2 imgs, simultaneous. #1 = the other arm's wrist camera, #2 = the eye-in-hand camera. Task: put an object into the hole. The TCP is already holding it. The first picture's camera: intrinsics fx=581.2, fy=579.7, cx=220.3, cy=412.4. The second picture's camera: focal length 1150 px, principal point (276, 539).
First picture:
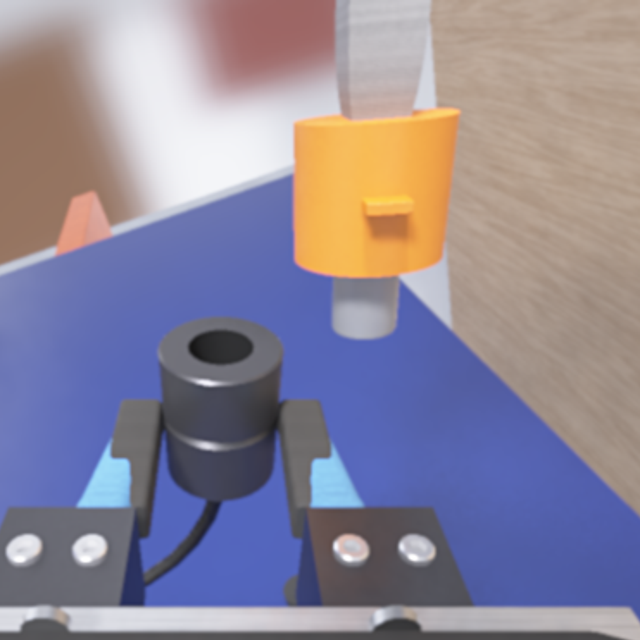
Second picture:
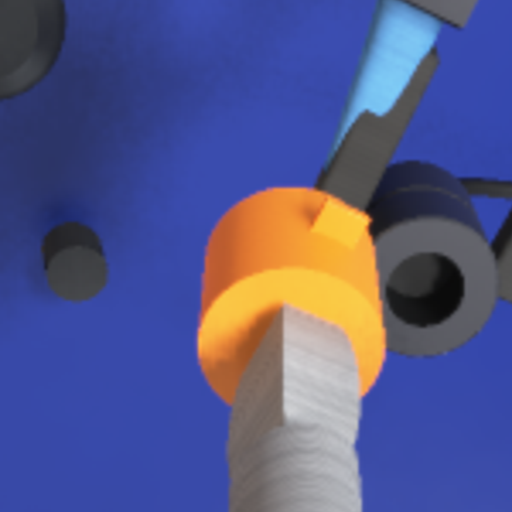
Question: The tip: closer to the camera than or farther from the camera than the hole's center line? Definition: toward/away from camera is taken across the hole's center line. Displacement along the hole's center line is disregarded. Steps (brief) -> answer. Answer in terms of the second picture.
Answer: The second picture: tip at (289, 220), hole at (425, 290)
The first picture: tip at (363, 327), hole at (220, 346)
Let g be the gap along the axis, d the offset away from the second picture's camera, and s the offset to the right in the second picture
s ≈ -17.5 mm
In the second picture it looks -14.2 mm out along the axis: 0.39 g + 0.91 d + 0.12 s = -14.2
In the first picture it looks 3.1 mm out along the axis: 0.84 g + 0.44 d - 0.3 s = 3.1
Solving: g = 5.7 mm, d = -15.7 mm
Answer: closer

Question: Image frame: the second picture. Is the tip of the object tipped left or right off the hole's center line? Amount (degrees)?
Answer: 1° right

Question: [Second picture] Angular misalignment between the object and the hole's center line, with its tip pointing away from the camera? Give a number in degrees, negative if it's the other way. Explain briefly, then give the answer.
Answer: If it were straight, the object would be seen about 19° from end-on
It's seen about 28° from end-on
Its tail end leans 28 - 19 = 9° farther from the camera, so its tip points closer to the camera
Answer: -9
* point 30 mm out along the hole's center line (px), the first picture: (220, 166)
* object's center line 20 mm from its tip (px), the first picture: (369, 199)
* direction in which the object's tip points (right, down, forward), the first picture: [0.08, 0.86, 0.50]
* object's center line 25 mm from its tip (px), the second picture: (290, 322)
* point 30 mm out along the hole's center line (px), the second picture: (449, 381)
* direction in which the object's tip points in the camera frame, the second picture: [0.00, -0.69, 0.72]
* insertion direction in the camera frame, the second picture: [0.01, -0.56, 0.83]
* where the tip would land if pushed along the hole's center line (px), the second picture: (289, 207)
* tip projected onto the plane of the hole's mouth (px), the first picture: (358, 356)
